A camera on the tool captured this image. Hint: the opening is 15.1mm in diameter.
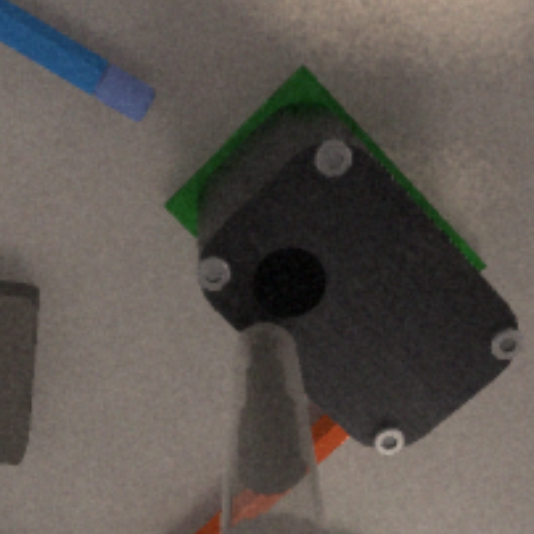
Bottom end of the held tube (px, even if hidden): [264, 352]
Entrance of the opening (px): [289, 283]
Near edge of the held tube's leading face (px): [258, 325]
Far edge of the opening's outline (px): [297, 316]
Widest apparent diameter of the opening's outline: 75 px
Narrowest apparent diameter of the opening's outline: 69 px
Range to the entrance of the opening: 19.1 cm
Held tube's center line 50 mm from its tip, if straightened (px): [287, 478]
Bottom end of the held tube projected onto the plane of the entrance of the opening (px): [264, 350]
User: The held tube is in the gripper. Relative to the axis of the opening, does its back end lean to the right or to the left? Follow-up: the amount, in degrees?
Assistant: Left, 2°
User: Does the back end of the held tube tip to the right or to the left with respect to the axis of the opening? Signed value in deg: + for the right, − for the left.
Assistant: -2
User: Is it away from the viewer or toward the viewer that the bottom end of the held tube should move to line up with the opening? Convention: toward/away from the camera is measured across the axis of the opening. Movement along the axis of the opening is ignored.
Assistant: Toward
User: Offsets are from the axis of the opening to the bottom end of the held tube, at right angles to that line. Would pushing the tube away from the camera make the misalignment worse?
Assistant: Yes
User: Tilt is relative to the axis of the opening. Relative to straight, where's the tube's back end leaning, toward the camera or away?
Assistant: It's leaning toward the camera.
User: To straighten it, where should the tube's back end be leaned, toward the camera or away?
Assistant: It should be leaned away from the camera.
